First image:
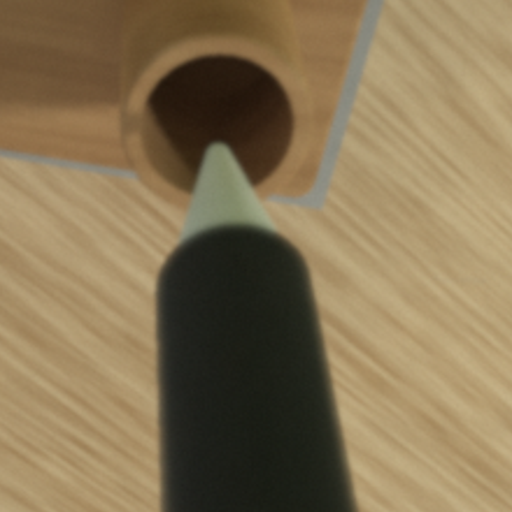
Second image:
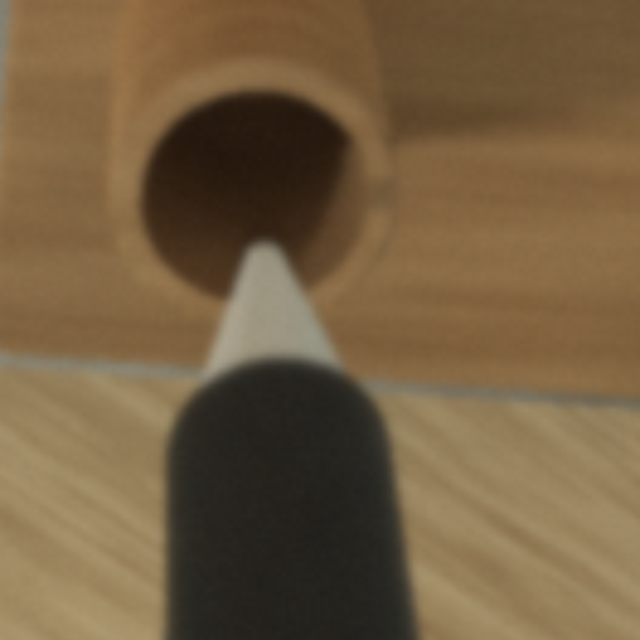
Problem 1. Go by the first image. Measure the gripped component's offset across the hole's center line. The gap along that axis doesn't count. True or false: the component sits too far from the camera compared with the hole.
False

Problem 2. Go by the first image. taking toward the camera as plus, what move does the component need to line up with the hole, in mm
-0.9 mm

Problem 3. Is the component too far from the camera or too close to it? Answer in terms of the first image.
Too close to the camera, by 0.9 mm.
